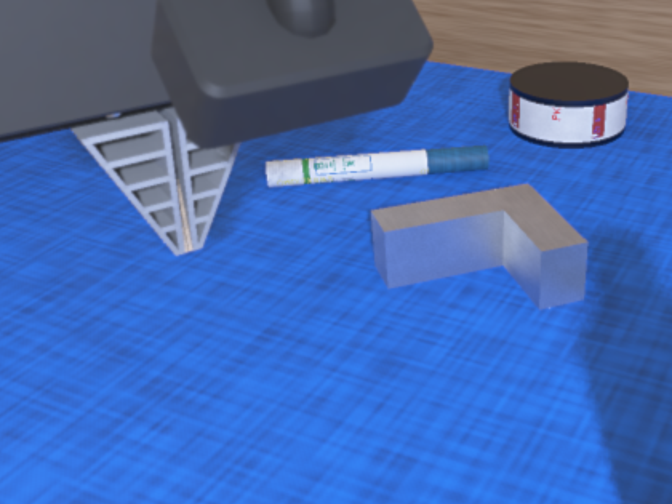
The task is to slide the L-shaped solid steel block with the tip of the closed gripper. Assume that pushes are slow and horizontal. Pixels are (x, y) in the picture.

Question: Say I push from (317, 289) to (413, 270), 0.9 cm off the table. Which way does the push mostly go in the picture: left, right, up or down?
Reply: right

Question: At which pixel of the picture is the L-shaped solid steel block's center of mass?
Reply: (488, 241)

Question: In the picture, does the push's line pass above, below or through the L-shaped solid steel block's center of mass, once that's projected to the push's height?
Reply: Through it

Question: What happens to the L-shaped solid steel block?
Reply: It slides along with almost no turn.
